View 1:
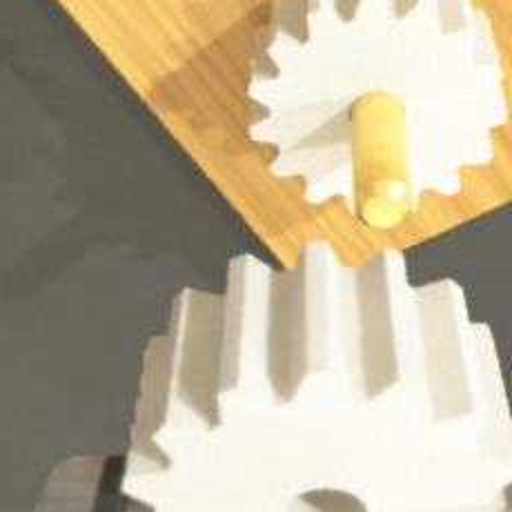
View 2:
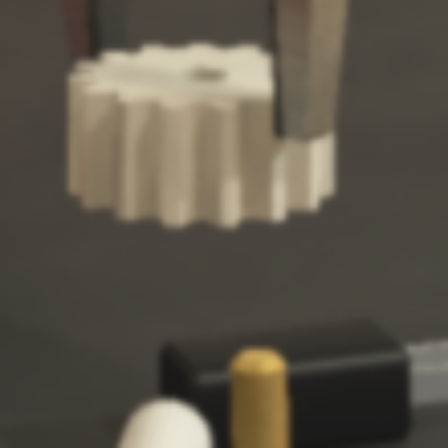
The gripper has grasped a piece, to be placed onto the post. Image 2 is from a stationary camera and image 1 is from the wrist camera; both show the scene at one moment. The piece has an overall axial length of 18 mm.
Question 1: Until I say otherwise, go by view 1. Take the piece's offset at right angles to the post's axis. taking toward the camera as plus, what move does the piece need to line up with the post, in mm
+3.2 mm
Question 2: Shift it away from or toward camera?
Toward
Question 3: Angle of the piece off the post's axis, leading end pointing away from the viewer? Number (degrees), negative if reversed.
1
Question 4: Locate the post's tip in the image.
[383, 211]
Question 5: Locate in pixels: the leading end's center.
[320, 376]
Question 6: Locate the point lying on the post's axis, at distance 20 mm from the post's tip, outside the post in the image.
[391, 323]
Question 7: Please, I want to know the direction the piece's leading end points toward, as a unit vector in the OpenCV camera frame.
[-0.03, -0.52, 0.85]
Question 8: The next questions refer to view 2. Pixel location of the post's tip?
[257, 355]
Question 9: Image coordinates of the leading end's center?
[200, 189]
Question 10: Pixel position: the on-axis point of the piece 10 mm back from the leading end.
[200, 124]
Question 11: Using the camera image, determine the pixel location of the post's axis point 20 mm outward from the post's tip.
[253, 225]
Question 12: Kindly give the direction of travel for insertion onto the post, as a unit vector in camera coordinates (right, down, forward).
[0.04, 0.99, 0.14]
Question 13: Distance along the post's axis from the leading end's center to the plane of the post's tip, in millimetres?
24.6 mm
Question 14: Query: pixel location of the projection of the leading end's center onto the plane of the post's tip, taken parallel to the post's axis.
[205, 348]
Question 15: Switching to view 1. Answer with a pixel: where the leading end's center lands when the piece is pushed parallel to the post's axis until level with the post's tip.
[322, 232]
